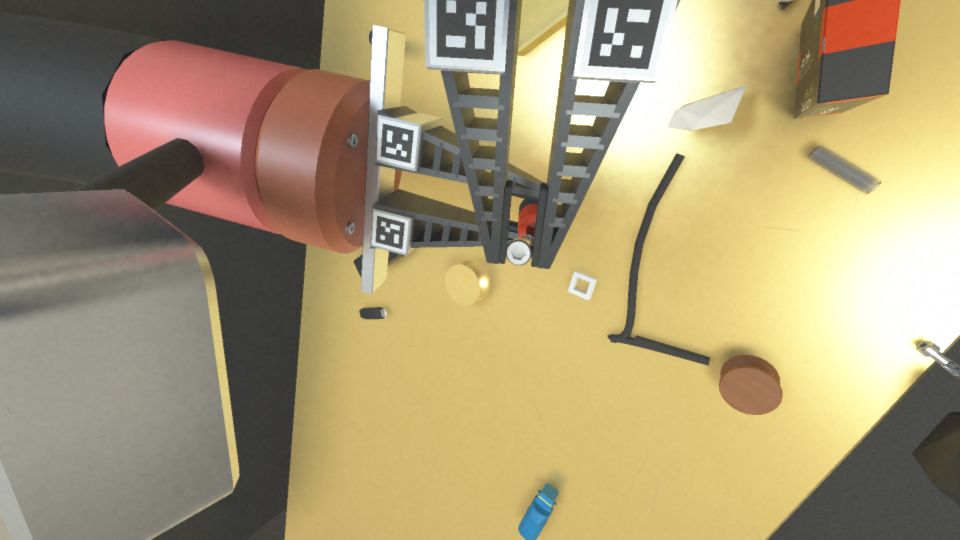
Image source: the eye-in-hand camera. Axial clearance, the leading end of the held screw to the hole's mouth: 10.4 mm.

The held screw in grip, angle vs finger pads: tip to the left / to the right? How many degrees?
8° right

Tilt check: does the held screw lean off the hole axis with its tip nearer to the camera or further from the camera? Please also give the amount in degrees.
14° further

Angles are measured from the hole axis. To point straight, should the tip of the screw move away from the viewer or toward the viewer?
toward

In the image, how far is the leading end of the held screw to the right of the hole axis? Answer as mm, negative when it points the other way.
-2.6

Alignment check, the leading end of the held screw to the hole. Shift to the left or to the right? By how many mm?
2.6 mm right

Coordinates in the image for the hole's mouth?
[534, 230]

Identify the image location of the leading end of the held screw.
[527, 241]

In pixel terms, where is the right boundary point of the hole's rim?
[543, 230]

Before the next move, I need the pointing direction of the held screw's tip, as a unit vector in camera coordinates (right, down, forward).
[0.24, -0.22, 0.95]

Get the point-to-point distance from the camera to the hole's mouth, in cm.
14.5 cm

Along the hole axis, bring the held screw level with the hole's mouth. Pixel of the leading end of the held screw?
[527, 230]

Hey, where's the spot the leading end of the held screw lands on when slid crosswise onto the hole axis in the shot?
[535, 241]
